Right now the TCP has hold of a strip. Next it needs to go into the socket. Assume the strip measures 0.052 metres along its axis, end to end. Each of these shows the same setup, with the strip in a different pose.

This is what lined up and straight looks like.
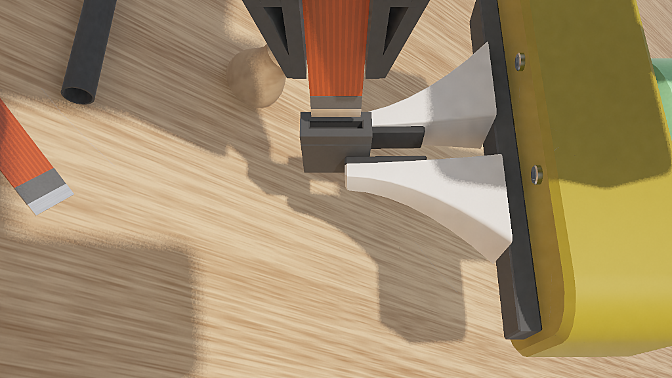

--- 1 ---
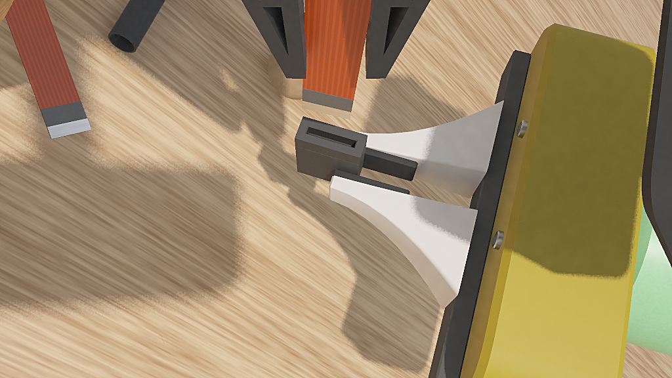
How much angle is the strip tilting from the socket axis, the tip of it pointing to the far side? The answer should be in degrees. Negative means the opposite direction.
1
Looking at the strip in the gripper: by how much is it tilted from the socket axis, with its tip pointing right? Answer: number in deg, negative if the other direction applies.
-2
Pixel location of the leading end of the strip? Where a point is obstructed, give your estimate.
[326, 112]
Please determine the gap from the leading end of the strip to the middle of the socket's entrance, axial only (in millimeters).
13 mm

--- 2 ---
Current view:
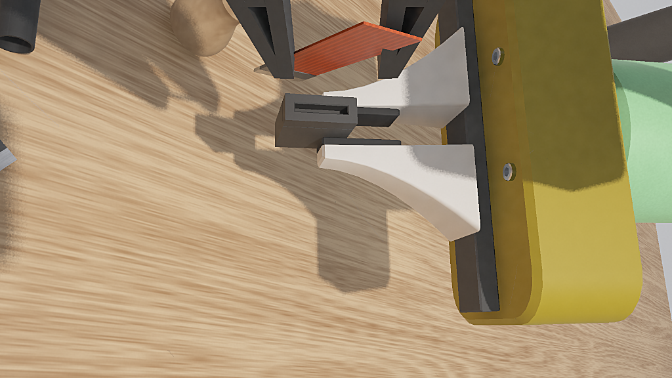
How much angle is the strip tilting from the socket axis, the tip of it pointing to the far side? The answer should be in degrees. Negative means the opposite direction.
7
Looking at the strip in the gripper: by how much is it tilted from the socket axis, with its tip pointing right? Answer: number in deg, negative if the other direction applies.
-21
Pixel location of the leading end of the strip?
[277, 75]
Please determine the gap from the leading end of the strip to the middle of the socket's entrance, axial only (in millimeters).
3 mm

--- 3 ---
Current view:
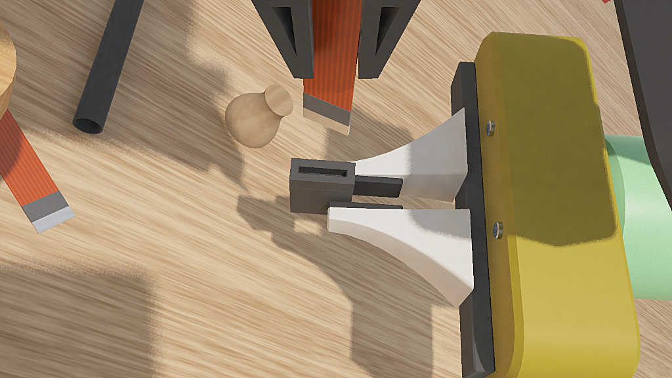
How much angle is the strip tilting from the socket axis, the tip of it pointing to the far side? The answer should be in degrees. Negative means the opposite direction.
-3
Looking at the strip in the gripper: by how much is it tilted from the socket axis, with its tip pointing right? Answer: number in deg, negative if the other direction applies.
1
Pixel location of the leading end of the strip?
[326, 125]
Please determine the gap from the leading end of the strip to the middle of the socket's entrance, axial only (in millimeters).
25 mm
